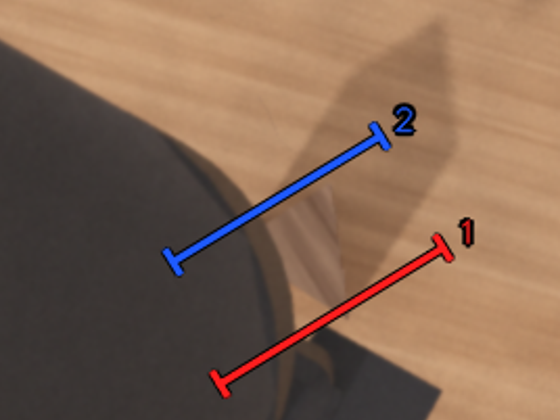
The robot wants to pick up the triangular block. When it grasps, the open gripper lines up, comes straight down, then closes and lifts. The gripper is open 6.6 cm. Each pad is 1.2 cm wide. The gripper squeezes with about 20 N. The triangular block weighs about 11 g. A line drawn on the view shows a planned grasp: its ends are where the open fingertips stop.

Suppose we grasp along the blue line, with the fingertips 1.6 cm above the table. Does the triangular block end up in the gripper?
Yes
